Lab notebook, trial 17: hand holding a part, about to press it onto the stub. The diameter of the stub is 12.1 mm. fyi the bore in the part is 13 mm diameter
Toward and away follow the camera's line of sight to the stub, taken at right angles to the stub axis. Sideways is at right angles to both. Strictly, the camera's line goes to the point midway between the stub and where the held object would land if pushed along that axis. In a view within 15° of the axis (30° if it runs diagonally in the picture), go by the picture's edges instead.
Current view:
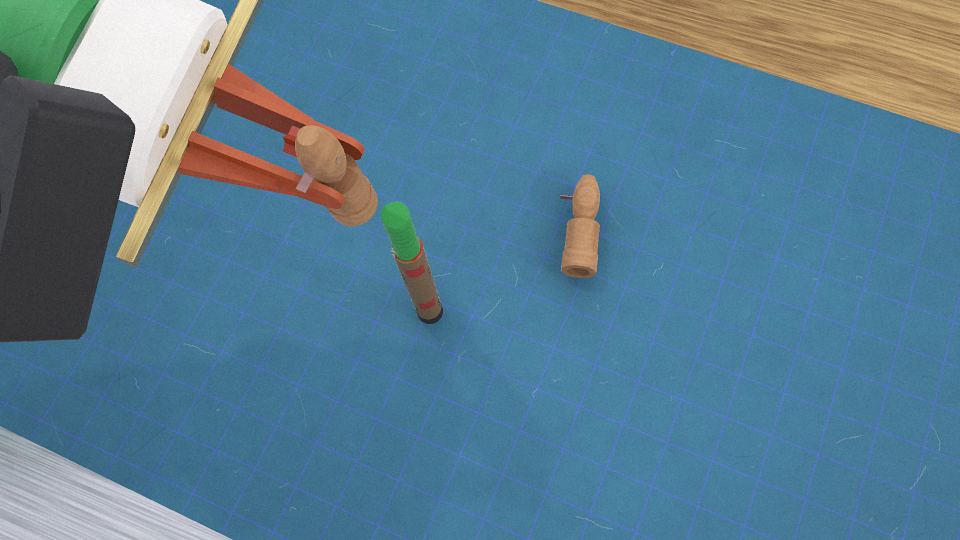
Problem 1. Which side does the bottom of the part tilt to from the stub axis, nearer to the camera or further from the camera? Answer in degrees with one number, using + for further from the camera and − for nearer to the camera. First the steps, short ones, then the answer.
Bottom at [354, 203]
50 mm back along its center line: [318, 150]
If it were straight, that would be at [326, 144]
The difference has a component of 3.0 px nearer to the camera
At about 2.4 px/mm, that's 3.0 / 2.4 = 1.2 mm
Its tail end leans asin(1.2 / 50) = 1° that way, so its bottom points further from the camera
So: 1
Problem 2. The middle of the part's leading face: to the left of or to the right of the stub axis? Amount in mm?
left, 14.1 mm
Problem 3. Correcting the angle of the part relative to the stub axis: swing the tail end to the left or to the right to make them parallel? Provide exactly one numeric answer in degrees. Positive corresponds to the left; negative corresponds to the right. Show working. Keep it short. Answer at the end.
Bottom at [354, 203]
50 mm back along its center line: [318, 150]
If it were straight, that would be at [326, 144]
The difference has a component of 9.9 px to the left
At about 2.81 px/mm, that's 9.9 / 2.81 = 3.5 mm
Its tail end leans asin(3.5 / 50) = 4° that way, so its bottom points to the right
So: -4
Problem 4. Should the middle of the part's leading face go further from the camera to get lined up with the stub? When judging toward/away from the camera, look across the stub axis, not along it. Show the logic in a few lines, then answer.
Bottom at [354, 203], stub at [395, 214]
Gap along the axis ≈ 0.8 mm
Pushed straight on, it lands at [354, 204]
Its miss has a component of 24.3 px further from the camera
Scale that way ≈ 2.13 px/mm
Offset = 24.3 / 2.13 = 11.4 mm
So: no
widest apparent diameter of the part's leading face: 49 px
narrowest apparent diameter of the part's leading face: 44 px
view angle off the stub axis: 26°
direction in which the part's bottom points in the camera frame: [0.10, 0.30, 0.95]
